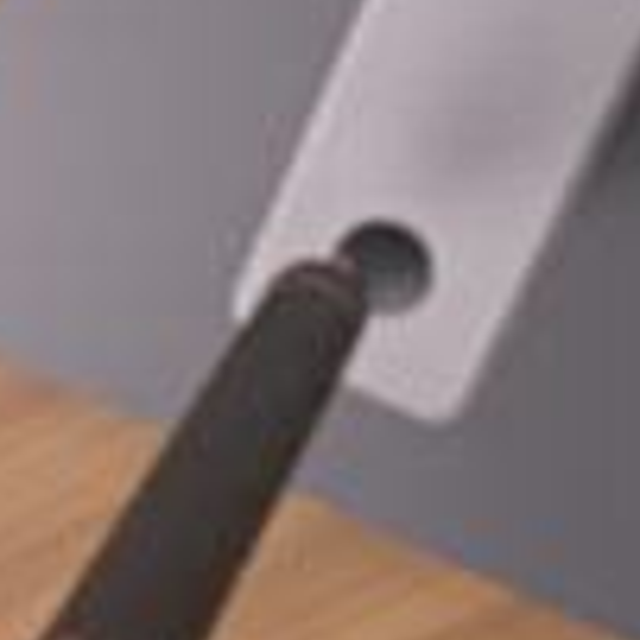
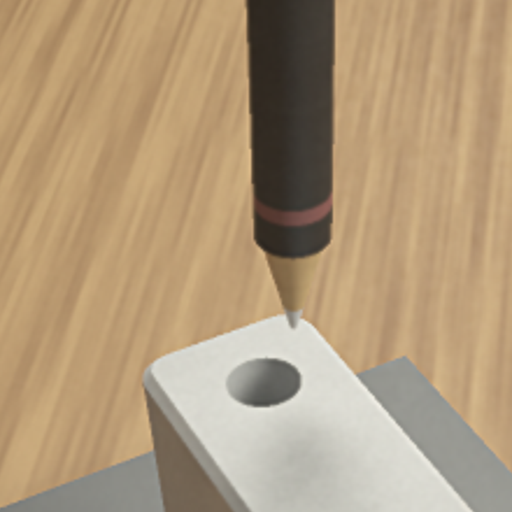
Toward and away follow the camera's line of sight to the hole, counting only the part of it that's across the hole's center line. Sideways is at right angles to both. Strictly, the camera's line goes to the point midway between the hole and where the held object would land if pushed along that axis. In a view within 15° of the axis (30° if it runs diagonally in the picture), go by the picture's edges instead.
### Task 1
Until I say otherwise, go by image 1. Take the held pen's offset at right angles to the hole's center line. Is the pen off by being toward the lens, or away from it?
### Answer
Toward the lens, 2 mm.
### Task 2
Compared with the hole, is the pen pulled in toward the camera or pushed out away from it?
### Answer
Pulled in
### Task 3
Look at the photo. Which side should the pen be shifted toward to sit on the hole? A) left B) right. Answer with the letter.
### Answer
B
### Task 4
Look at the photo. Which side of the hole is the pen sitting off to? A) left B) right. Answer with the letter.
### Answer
A
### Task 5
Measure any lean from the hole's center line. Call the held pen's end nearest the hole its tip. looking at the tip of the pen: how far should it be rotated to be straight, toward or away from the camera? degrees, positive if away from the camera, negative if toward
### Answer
-3°
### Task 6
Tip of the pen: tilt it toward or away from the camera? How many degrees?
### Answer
Toward, 3°
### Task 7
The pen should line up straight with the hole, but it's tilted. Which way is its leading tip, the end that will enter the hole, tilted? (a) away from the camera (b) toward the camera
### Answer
a
